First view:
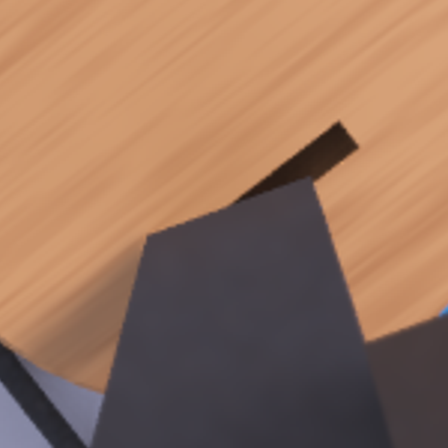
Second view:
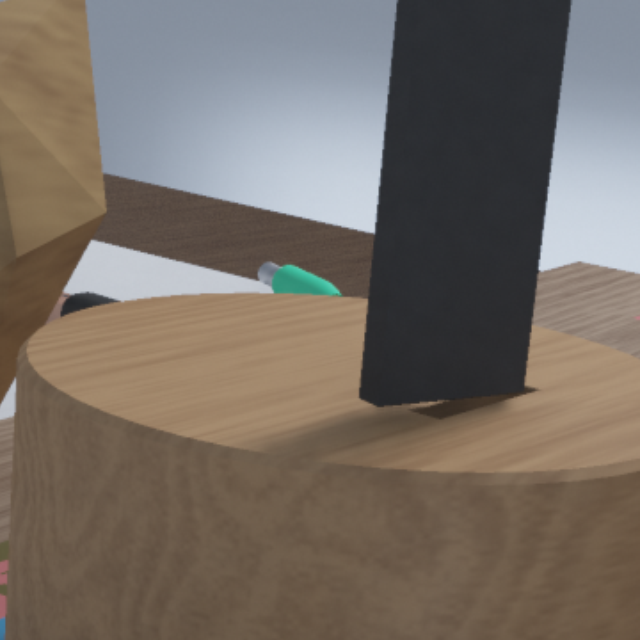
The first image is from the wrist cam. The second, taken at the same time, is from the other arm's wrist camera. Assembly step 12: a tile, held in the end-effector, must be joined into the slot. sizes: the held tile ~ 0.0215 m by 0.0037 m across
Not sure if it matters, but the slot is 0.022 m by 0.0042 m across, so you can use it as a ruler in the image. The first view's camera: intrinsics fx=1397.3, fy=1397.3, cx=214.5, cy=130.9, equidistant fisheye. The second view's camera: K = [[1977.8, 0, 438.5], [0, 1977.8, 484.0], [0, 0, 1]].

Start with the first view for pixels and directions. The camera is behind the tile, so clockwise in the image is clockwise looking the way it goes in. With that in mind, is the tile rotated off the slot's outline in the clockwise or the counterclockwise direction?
It's rotated off in the clockwise direction.
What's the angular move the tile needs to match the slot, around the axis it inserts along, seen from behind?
18 degrees counterclockwise
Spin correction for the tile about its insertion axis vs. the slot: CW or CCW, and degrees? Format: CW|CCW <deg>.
CCW 18
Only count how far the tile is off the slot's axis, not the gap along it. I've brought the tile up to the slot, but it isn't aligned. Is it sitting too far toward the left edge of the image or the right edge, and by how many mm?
The left edge, 5.5 mm
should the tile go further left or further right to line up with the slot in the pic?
further right
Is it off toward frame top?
No
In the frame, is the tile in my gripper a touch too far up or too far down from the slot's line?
down
